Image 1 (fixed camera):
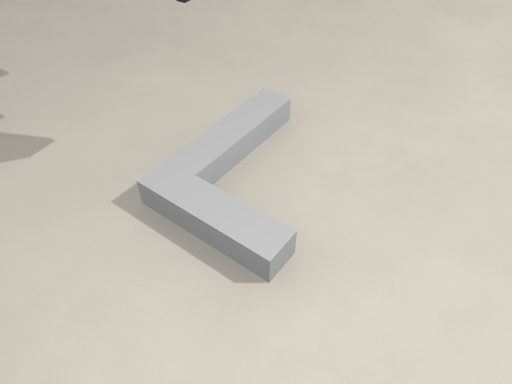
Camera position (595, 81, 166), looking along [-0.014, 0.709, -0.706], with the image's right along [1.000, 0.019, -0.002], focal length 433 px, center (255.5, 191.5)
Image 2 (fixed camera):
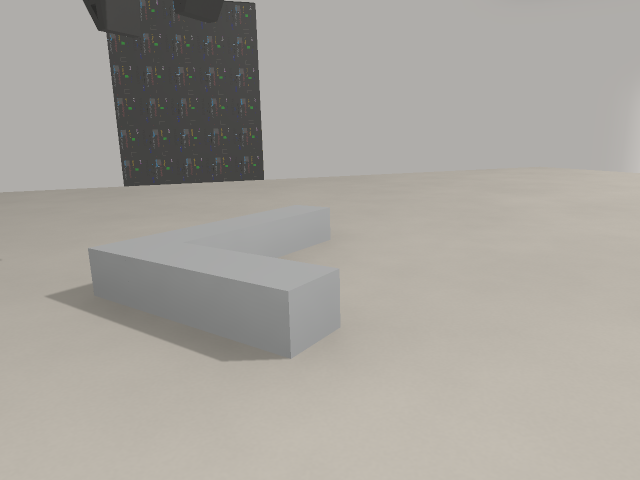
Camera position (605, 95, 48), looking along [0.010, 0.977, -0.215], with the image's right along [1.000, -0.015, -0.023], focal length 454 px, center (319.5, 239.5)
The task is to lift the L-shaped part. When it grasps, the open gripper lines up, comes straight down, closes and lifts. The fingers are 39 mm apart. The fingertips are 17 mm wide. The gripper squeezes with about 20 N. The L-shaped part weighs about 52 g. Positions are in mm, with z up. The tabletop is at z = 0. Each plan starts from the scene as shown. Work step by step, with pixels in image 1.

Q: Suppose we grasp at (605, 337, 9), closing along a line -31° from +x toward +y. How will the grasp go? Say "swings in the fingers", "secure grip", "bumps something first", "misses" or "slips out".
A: Open fingertips: (252, 81) and (302, 97)
Their height above the table: 9 mm
Way in: clear.
Between the pads: nothing. They close 5 mm to the side of it.
Answer: misses

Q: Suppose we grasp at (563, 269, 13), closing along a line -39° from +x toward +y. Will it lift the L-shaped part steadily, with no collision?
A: Open fingertips: (180, 135) and (229, 164)
Their height above the table: 13 mm
Way in: clear.
The fingers overlap it by 3 mm from their tips.
Width at the pads: 21 mm
Once gripped, the pads press on it head-on.
Weight: about 52 g
Center of mass: (225, 171), 15 mm horizontally from the middle of where it's gripped
The pads can hold that.
Answer: Yes.

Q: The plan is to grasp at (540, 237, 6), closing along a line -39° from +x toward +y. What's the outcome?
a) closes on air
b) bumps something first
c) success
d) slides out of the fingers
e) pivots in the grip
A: Open fingertips: (131, 181) and (181, 216)
Their height above the table: 6 mm
Way in: a finger hits the L-shaped part at (197, 198).
Answer: b

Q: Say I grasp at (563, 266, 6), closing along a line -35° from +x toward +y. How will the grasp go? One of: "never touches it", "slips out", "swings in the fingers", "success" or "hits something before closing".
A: Open fingertips: (180, 149) and (232, 176)
Their height above the table: 6 mm
Way in: clear.
The fingers overlap it by 10 mm from their tips.
Width at the pads: 20 mm
Once gripped, the pads press on it head-on.
Weight: about 52 g
Center of mass: (225, 171), 14 mm horizontally from the middle of where it's gripped
The pads can hold that.
Answer: success

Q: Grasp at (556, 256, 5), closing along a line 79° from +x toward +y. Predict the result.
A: Open fingertips: (178, 199) and (201, 152)
Their height above the table: 5 mm
Way in: a finger hits the L-shaped part at (216, 134).
Answer: A finger hits the L-shaped part on the way in.

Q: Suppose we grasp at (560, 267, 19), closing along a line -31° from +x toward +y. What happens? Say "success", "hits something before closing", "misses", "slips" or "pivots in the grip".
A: Open fingertips: (169, 131) and (227, 154)
Their height above the table: 19 mm
Way in: clear.
Between the pads: nothing. They close 3 mm short of it.
Answer: misses
